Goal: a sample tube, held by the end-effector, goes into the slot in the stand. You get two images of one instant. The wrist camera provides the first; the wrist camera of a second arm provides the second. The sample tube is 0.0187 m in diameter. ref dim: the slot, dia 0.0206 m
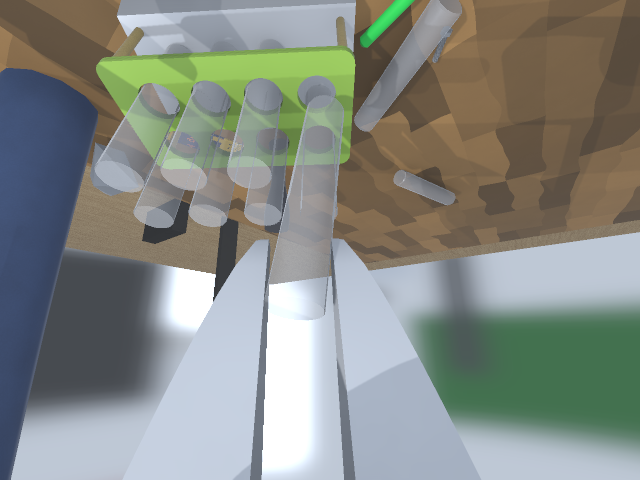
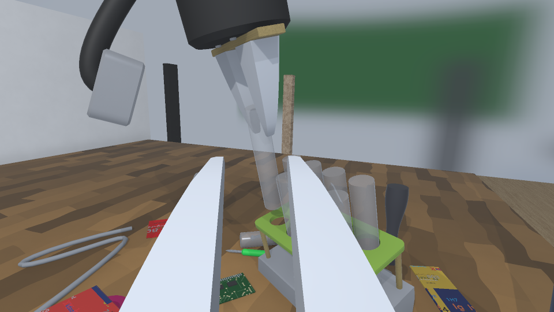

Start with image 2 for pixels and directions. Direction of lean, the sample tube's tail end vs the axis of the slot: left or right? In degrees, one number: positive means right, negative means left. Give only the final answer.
2
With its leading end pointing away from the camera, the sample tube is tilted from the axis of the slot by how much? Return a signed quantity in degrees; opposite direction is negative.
6
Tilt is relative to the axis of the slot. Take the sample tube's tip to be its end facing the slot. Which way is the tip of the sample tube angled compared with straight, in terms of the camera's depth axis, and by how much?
Away from the camera, 6°
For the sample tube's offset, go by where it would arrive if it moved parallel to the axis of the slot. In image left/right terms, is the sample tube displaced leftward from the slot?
Yes
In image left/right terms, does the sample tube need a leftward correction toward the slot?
No
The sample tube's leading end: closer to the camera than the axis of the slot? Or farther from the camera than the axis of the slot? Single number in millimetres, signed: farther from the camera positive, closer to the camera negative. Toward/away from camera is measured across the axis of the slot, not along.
3.8
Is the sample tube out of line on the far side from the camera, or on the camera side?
On the far side from the camera, 3.8 mm.
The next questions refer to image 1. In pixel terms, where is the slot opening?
[316, 95]
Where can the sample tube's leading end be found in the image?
[325, 112]
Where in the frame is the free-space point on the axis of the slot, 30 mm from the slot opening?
[316, 131]
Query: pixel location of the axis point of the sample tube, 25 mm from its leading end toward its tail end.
[320, 144]
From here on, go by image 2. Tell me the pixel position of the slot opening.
[279, 219]
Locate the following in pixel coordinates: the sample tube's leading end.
[274, 205]
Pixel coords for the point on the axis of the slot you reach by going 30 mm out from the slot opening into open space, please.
[273, 193]
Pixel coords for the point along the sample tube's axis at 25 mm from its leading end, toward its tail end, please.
[270, 184]
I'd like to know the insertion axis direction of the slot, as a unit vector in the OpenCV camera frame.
[0.20, 0.91, 0.36]
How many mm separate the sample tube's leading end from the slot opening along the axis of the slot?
15.2 mm
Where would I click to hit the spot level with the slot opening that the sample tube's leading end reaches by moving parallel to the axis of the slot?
[277, 217]
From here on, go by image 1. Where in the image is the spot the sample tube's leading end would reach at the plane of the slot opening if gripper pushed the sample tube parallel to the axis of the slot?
[325, 95]
